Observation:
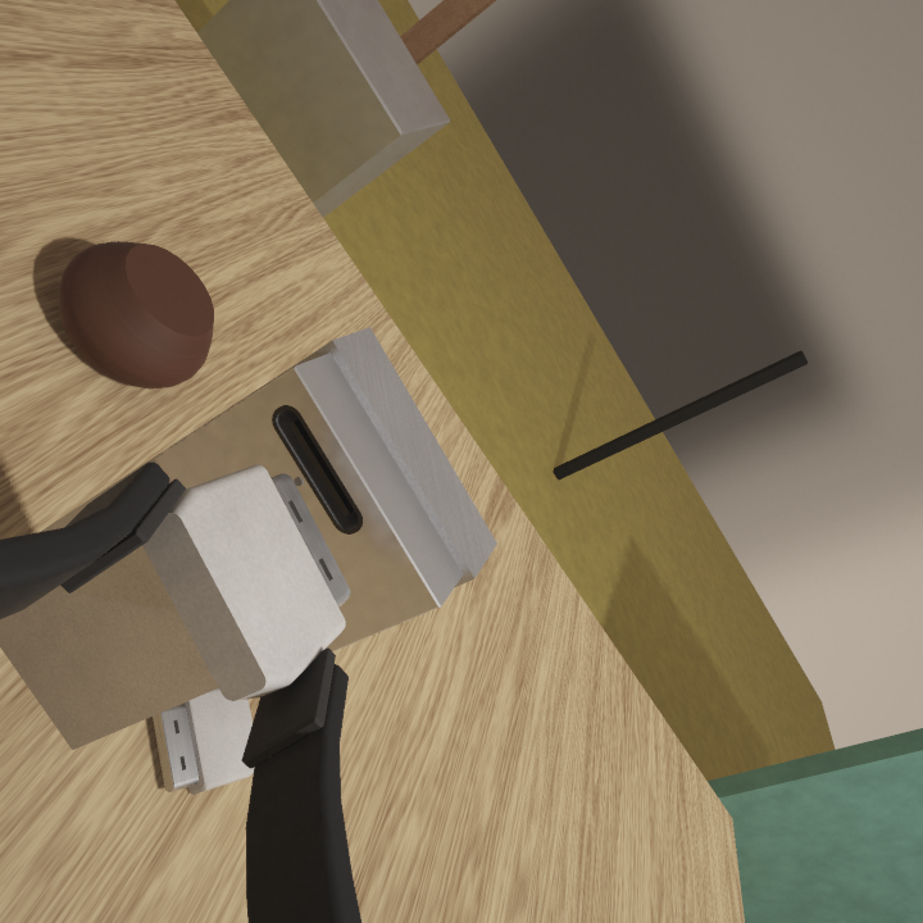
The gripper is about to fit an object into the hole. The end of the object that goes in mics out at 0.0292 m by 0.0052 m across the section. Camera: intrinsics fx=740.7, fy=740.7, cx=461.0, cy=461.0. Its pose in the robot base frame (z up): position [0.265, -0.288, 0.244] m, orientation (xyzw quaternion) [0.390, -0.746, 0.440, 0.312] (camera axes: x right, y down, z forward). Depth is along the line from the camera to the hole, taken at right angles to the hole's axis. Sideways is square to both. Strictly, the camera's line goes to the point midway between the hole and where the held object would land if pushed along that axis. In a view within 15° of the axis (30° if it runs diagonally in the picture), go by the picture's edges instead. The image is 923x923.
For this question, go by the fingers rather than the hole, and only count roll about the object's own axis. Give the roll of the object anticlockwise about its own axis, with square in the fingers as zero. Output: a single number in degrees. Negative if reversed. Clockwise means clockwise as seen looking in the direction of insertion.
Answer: -4

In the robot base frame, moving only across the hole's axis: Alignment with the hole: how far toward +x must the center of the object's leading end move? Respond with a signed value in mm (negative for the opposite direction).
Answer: 11

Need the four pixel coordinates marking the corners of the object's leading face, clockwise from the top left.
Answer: (268, 480), (288, 470), (354, 596), (333, 605)

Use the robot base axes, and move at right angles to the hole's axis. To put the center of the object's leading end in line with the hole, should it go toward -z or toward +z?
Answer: +z

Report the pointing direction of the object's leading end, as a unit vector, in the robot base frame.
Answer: [-0.09, -0.99, -0.15]

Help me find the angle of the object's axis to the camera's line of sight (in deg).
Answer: 29°

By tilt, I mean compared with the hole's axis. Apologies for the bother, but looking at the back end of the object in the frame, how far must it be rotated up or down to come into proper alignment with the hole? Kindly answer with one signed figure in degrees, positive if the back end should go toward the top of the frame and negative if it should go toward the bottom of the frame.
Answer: -4°

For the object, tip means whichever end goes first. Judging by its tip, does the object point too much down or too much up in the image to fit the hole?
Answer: down

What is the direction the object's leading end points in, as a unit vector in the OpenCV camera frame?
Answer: [0.23, -0.17, 0.96]

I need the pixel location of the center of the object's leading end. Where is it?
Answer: (311, 538)

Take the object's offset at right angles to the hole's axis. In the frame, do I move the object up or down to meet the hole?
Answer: up

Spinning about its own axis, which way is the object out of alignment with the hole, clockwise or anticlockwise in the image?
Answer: It's out clockwise.

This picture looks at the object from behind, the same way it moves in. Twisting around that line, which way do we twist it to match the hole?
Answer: Counterclockwise.

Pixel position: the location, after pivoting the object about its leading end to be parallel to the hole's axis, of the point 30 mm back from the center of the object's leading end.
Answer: (224, 610)

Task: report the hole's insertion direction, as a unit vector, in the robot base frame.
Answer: [0.00, -1.00, 0.00]

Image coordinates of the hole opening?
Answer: (317, 470)

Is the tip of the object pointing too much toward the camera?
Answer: No

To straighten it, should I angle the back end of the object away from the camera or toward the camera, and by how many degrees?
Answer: Away from the camera, 9 degrees

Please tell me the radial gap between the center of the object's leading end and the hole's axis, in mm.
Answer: 11 mm
